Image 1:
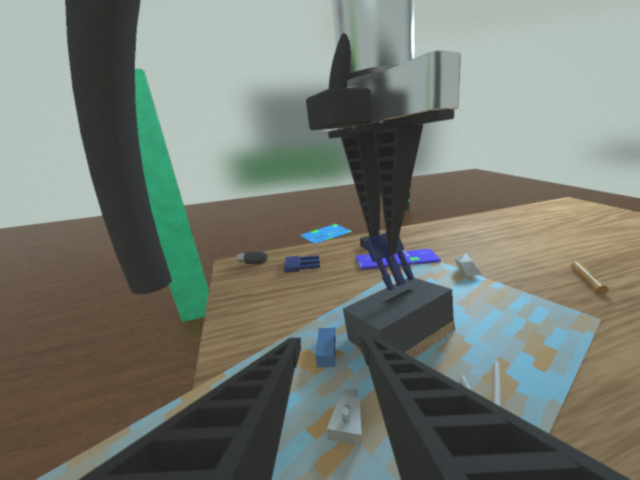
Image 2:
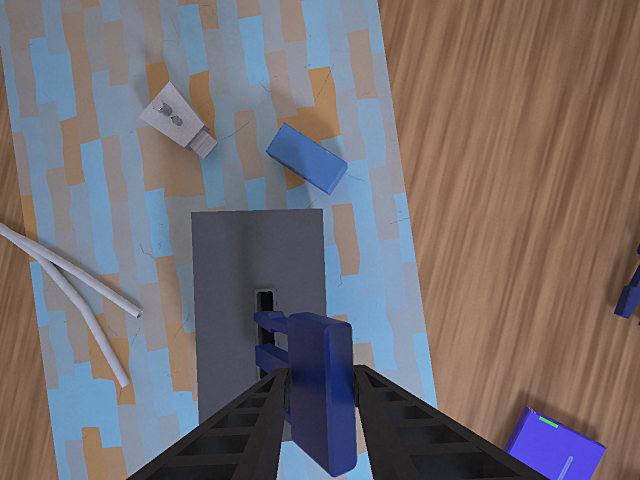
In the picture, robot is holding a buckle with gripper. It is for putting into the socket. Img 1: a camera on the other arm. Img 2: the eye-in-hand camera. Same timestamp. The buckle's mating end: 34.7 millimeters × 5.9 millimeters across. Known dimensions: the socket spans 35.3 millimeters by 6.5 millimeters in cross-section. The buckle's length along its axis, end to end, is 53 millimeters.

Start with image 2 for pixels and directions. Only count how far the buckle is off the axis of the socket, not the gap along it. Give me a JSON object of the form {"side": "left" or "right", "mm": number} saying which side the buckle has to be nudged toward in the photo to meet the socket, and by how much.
{"side": "right", "mm": 1.1}
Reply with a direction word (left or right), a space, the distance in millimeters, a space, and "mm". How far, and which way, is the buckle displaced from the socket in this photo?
left 1.1 mm
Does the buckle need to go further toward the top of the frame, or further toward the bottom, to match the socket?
Further toward the top
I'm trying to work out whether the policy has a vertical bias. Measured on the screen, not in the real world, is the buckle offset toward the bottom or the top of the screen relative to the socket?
Bottom
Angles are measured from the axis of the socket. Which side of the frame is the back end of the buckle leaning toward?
Right
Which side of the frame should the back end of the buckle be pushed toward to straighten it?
Left
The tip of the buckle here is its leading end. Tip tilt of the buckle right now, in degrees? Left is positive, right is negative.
+25.4°
